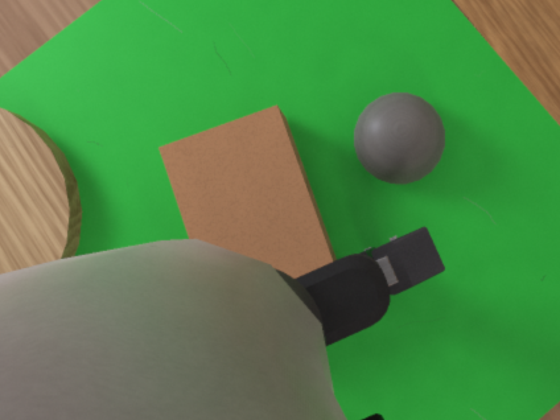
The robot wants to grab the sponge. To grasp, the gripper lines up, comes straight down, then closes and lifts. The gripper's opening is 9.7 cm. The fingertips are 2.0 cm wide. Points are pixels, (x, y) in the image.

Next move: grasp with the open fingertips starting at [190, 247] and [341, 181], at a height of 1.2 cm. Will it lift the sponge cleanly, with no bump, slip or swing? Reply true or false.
true
